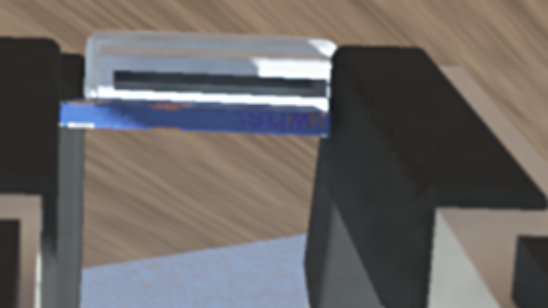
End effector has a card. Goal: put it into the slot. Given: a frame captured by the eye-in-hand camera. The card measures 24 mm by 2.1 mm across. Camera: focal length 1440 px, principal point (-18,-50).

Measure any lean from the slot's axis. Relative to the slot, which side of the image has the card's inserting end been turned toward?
Right
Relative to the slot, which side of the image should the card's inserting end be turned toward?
Left
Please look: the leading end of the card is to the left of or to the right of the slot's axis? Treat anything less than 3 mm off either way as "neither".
neither
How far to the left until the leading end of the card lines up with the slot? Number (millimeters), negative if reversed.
-2
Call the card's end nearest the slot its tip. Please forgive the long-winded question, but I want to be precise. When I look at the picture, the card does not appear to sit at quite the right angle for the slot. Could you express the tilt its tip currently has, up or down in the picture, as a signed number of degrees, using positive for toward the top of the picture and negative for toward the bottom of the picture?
-4.6°
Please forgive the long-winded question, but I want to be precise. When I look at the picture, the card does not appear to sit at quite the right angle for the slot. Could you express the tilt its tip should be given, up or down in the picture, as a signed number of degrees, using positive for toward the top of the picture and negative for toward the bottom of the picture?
+4.6°
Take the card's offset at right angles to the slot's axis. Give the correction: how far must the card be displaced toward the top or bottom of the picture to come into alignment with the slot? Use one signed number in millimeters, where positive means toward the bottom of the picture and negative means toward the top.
-2 mm
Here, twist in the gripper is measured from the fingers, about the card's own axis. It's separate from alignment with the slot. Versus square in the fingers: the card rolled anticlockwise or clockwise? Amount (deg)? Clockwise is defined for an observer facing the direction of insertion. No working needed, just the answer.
0.5° clockwise
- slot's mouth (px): (219,84)
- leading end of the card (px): (203,110)
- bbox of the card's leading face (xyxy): [95, 96, 314, 123]
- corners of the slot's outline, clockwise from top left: (113,70), (328,78), (327,99), (112,91)
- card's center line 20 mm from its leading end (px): (197,115)
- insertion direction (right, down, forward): [0.09, 0.00, 1.00]
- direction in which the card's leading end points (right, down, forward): [0.18, 0.08, 0.98]
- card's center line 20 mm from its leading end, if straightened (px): (216,132)
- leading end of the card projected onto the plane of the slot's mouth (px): (200,105)
